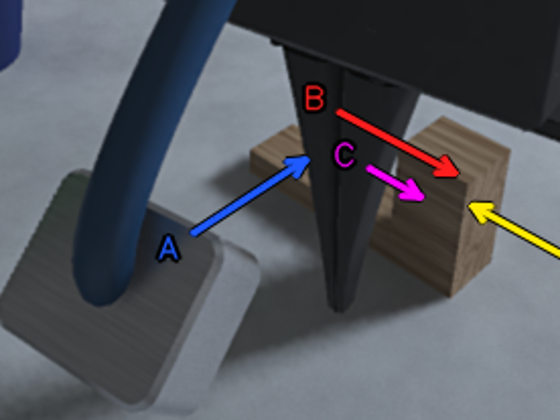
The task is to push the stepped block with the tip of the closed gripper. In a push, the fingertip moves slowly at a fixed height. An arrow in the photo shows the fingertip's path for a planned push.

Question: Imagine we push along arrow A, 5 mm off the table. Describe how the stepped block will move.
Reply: It slides, and turns clockwise by about 20° (seen from above).

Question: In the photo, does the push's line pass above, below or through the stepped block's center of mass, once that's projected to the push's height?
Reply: Above it

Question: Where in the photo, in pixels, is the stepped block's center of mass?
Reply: [402, 198]

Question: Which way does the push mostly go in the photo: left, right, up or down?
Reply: right

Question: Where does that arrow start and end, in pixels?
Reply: From [193, 233] to [305, 160]
